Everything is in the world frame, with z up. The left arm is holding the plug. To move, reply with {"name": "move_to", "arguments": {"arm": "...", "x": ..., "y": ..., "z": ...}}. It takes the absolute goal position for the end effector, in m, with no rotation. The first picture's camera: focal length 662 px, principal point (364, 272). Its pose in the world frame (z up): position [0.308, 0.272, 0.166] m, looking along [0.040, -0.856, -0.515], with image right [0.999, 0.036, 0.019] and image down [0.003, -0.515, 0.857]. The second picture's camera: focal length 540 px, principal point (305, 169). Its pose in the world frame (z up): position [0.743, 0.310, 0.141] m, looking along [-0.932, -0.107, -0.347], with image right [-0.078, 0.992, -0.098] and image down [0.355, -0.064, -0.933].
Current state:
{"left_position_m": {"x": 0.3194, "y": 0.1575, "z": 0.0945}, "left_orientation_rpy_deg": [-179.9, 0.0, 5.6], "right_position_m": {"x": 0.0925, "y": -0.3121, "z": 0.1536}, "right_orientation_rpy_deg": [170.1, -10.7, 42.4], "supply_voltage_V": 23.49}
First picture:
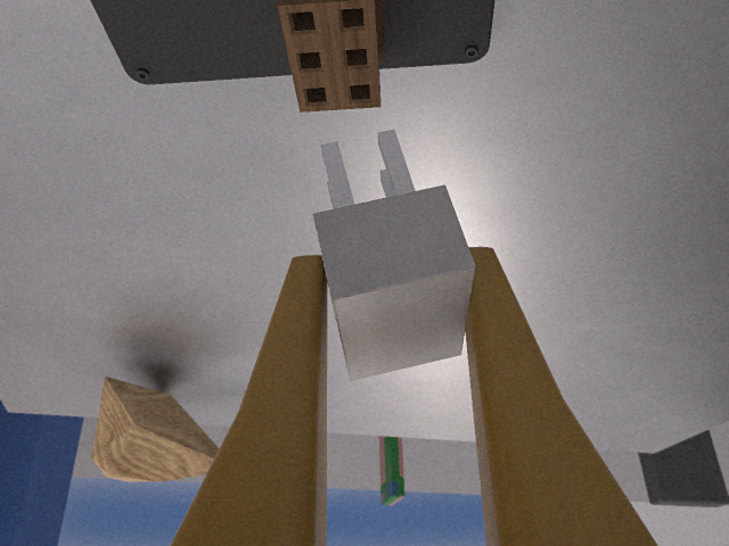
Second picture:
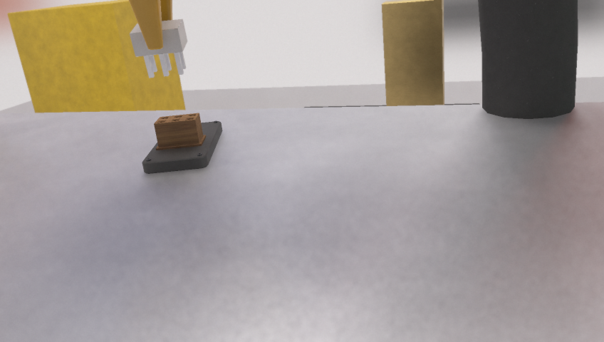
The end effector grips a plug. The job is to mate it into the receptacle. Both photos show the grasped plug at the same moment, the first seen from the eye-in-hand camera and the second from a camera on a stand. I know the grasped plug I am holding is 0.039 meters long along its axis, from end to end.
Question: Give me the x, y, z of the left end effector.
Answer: {"x": 0.3194, "y": 0.1575, "z": 0.0945}
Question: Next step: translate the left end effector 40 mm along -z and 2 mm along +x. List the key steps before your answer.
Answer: Now at {"x": 0.3194, "y": 0.1575, "z": 0.0945}
Move by {"x": 0.0020, "y": 0.0000, "z": -0.0400}
x: 0.3194 + 0.0020 = 0.3214
y: 0.1575 + 0.0000 = 0.1575
z: 0.0945 - 0.0400 = 0.0545
Answer: {"name": "move_to", "arguments": {"arm": "left", "x": 0.3214, "y": 0.1575, "z": 0.0545}}
